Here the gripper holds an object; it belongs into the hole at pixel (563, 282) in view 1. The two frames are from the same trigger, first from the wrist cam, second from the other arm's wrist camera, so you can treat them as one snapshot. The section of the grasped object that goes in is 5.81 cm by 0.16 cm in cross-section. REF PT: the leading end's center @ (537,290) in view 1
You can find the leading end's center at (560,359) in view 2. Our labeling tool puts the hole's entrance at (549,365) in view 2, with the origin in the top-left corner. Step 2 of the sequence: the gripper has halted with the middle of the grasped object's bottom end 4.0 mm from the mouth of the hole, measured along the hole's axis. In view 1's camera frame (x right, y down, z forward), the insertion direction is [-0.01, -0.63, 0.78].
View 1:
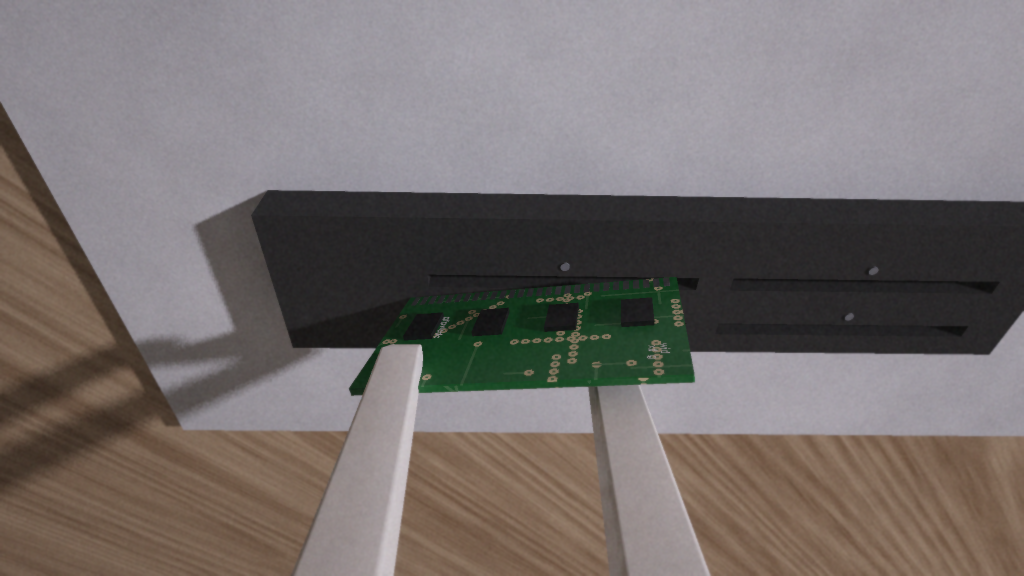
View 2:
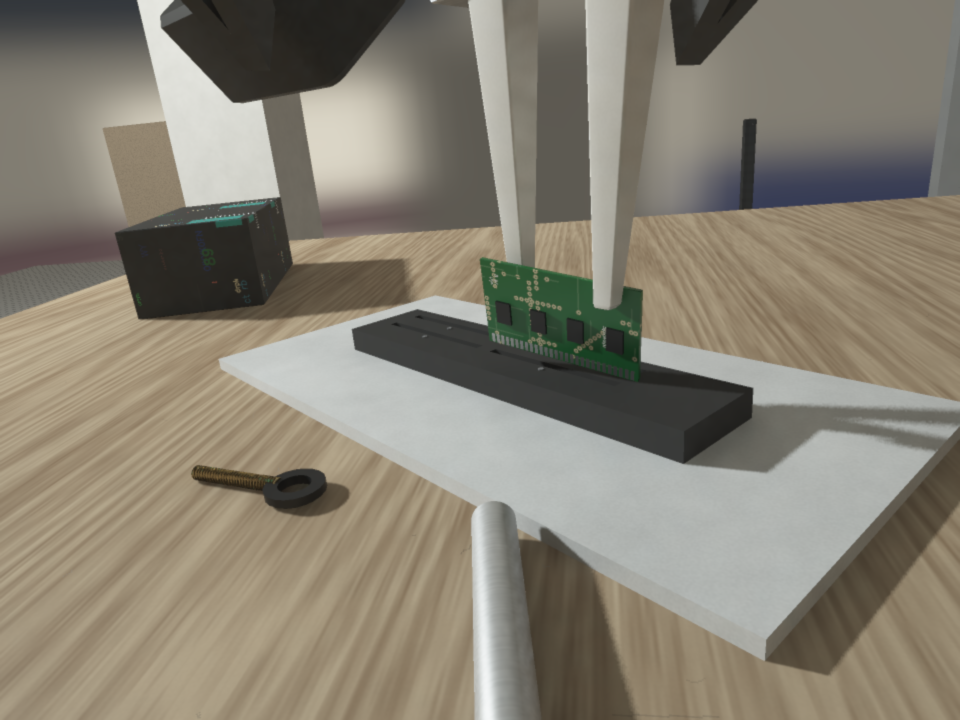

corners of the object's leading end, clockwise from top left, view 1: (414,297), (671,276), (672,283), (416,303)
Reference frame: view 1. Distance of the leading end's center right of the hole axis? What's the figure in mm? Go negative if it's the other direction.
-6
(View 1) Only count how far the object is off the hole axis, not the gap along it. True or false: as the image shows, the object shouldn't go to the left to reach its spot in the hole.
True
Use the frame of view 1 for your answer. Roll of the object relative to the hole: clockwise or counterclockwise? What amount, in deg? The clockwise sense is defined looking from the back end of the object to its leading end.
12 deg counterclockwise
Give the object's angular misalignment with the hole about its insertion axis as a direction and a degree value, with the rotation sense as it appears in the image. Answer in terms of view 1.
anticlockwise 12 deg
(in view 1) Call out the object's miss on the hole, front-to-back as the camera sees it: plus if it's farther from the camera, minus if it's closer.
-2 mm
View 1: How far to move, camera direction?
2 mm away from the camera.
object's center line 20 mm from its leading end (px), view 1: (522,341)
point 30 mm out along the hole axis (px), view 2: (544,283)
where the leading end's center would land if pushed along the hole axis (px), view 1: (536,279)
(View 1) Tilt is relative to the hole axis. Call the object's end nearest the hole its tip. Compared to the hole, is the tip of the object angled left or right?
Right.
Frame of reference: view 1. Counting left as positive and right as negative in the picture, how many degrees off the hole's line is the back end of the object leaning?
9°
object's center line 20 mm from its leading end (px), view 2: (557,309)
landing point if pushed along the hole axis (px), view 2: (560,370)
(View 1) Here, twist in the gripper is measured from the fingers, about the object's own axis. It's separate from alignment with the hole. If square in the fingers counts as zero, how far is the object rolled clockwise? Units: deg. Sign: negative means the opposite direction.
-11
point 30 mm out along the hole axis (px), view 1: (575,386)
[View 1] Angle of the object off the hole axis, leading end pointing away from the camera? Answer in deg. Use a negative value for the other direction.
12
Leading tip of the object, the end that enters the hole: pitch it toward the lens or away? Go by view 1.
Toward the lens
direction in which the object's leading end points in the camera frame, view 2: [0.12, 0.81, 0.57]
